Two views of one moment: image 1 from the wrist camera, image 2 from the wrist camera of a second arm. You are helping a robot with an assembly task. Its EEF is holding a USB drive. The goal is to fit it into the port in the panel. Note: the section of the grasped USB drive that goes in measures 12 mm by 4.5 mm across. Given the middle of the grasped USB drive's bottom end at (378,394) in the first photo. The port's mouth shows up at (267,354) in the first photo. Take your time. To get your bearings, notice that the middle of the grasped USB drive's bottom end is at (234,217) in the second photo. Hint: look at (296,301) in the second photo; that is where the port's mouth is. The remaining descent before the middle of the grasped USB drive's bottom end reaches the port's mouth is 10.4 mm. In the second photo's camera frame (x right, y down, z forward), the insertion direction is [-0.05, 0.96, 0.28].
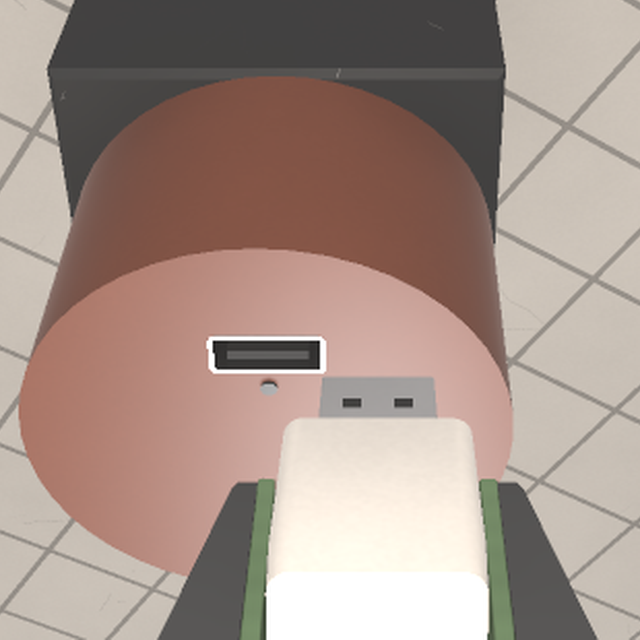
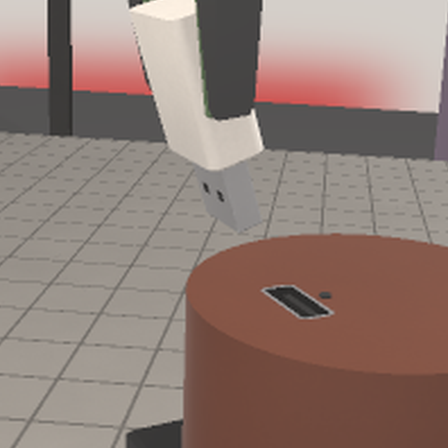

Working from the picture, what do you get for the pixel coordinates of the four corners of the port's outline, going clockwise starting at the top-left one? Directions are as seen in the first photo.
(211,339), (320,339), (321,370), (214,370)

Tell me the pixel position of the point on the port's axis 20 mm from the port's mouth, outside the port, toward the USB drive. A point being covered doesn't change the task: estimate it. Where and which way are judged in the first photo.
(252,499)

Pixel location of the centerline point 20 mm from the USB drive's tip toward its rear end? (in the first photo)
(377,506)

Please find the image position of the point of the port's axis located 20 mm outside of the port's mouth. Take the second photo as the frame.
(304,177)

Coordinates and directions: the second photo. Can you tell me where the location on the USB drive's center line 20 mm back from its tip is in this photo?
(202,103)

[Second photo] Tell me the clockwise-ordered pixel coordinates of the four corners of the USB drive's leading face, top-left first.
(206,213), (229,202), (263,223), (238,234)

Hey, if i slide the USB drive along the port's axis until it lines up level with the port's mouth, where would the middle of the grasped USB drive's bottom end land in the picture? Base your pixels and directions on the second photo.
(231,278)

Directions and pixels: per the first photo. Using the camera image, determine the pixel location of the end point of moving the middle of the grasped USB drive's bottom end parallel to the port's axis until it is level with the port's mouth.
(378,324)

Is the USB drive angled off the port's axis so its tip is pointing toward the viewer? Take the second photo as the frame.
no

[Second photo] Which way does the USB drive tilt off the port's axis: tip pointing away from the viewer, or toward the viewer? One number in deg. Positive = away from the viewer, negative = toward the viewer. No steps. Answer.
+9

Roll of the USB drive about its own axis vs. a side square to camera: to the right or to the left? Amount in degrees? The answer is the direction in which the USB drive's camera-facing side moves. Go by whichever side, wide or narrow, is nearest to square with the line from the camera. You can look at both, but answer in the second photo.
21° right

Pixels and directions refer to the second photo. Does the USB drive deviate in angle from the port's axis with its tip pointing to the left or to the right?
right

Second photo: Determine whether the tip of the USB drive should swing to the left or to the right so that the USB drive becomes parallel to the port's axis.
left

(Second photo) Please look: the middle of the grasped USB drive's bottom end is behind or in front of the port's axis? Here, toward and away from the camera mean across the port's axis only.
behind

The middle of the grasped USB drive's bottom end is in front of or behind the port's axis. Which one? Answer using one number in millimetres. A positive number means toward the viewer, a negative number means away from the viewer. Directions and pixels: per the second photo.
-9

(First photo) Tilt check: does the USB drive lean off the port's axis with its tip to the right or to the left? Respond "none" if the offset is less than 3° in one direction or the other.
none
